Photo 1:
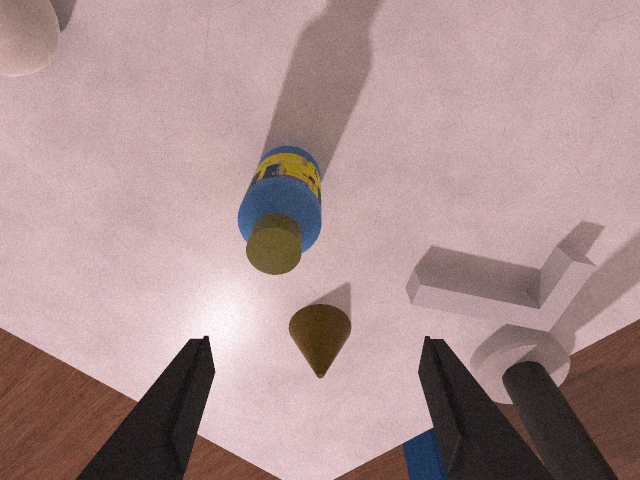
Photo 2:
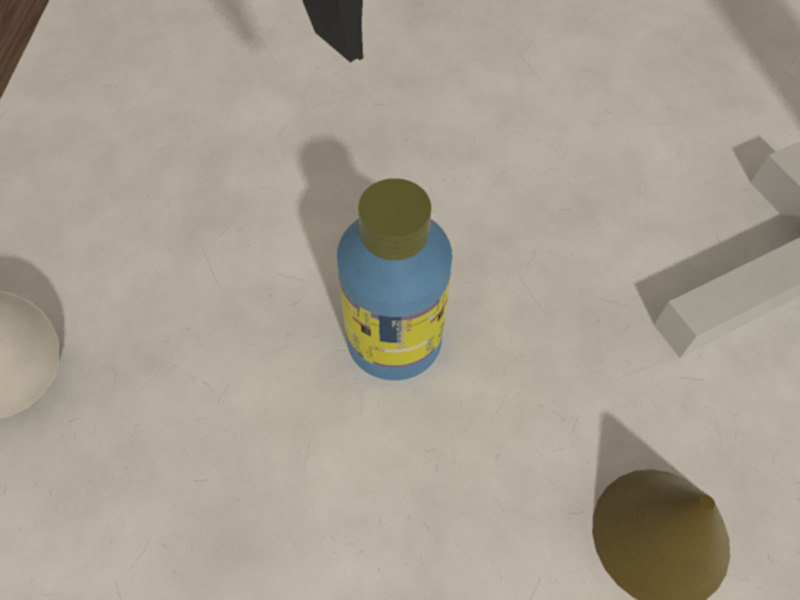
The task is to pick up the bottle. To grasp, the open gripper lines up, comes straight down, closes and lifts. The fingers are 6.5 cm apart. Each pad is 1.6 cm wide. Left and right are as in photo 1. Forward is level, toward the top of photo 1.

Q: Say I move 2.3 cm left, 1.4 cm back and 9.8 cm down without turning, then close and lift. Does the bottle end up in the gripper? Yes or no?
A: Yes
